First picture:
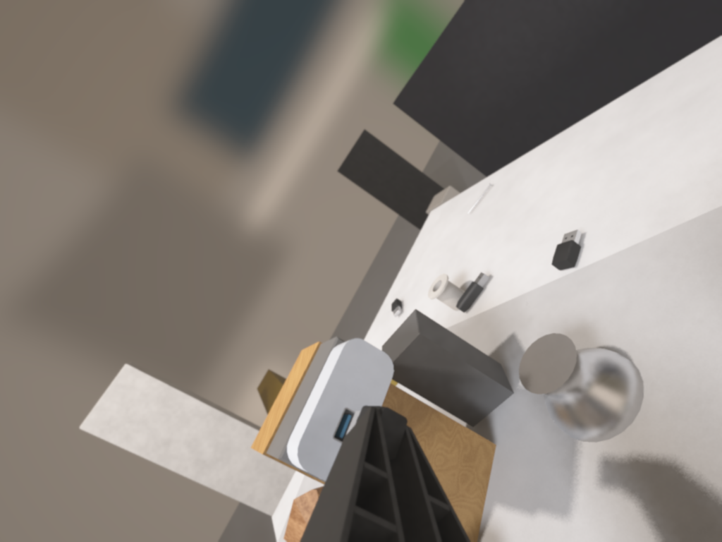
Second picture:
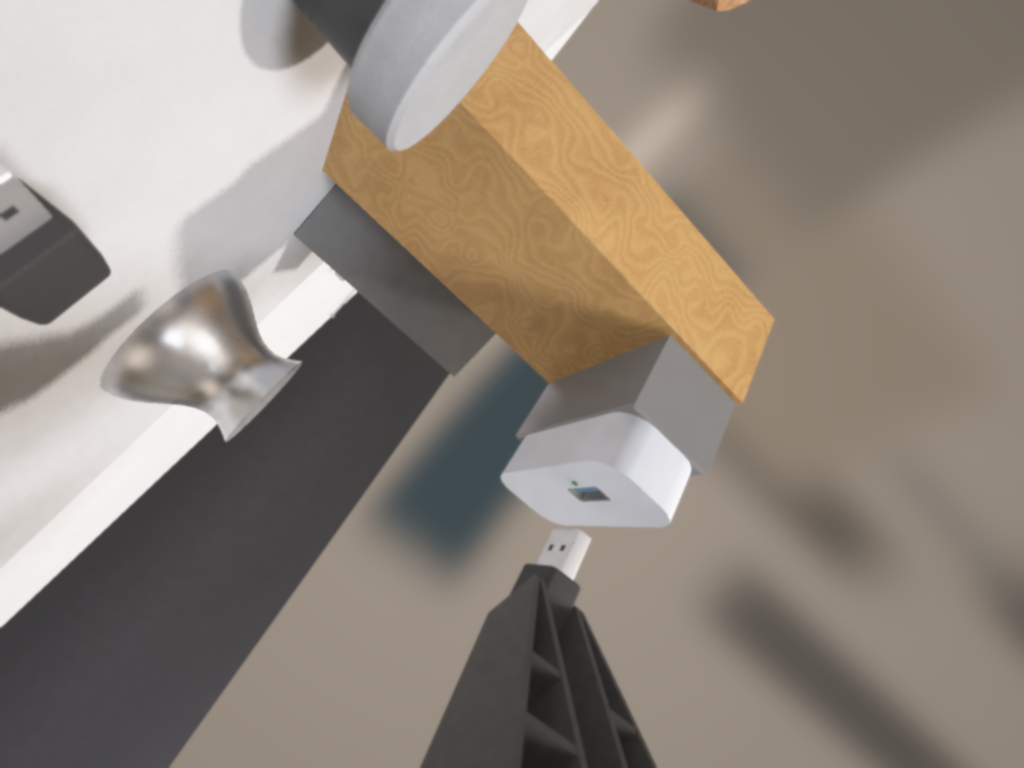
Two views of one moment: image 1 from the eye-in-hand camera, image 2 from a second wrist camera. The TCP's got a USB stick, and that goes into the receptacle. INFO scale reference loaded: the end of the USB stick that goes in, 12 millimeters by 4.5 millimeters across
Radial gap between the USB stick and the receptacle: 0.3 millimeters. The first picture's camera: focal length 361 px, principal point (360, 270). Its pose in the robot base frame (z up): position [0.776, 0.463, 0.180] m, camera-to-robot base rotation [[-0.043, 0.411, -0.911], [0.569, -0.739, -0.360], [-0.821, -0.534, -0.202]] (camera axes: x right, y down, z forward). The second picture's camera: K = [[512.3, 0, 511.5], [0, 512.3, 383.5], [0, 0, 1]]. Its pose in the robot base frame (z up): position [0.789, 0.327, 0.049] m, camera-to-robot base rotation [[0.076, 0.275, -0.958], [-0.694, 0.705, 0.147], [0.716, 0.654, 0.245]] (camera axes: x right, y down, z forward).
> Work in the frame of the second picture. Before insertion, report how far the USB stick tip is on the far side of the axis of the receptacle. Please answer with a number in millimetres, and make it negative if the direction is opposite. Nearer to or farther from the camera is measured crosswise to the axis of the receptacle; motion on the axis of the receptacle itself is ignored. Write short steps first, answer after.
The second picture: tip at (571, 533), receptacle at (588, 494)
The first picture: tip at (354, 427), receptacle at (344, 425)
Let g be the gap along the axis, d the offset away from the second picture's camera, and s the offset to the right in the second picture
s ≈ 0.7 mm
In the second picture it looks 11.1 mm out along the axis: 0.92 g + 0.38 d = 11.1
In the first picture it looks 0.4 mm across the axis (down is positive): -0.98 d + 0.2 s = 0.4
Solving: g = 12.2 mm, d = -0.3 mm
So: -0.3

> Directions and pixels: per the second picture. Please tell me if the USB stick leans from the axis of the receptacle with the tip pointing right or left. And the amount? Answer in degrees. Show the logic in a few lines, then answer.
Tip at (571, 533)
10 mm back along its center line: (555, 567)
If it were straight, that would be at (554, 566)
The difference has a component of 1.5 px right
At about 4.02 px/mm, that's 1.5 / 4.02 = 0.4 mm
Its tail end leans asin(0.4 / 10) = 2° that way, so its tip points left
So: Left, 2°

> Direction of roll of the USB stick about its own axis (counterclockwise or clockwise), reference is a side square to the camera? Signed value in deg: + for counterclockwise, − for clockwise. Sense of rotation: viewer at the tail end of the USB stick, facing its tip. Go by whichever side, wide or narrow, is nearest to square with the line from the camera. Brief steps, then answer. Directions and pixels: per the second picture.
Across its tip, its midline runs from (565, 528) to (577, 538)
Square to the camera, that would run from (564, 529) to (579, 537)
So it's rolled about 32° clockwise
So: -32

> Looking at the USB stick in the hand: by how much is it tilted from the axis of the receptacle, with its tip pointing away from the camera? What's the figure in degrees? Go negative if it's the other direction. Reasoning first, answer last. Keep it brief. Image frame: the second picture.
If it were straight, the USB stick would be seen about 72° from end-on
It's seen about 71° from end-on
Its tail end leans 72 - 71 = 1° closer to the camera, so its tip points farther from the camera
So: +1

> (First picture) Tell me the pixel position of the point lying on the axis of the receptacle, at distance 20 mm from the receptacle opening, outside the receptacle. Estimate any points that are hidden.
(364, 427)

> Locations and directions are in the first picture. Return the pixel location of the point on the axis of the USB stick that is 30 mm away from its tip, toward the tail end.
(388, 432)

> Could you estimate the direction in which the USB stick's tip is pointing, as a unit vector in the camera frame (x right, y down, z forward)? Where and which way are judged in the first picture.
[-0.39, 0.32, 0.87]

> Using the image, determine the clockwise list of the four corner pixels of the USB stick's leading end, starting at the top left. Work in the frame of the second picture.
(552, 528), (579, 528), (591, 538), (564, 537)

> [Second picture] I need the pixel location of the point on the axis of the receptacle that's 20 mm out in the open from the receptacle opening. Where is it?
(555, 558)

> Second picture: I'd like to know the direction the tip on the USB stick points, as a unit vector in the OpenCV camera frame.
[0.47, -0.73, 0.50]

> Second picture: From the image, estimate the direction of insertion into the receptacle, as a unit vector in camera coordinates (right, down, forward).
[0.50, -0.72, 0.48]

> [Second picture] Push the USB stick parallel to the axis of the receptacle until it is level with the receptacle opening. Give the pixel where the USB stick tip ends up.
(591, 495)

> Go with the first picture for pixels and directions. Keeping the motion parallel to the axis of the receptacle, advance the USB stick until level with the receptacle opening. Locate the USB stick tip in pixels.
(343, 426)
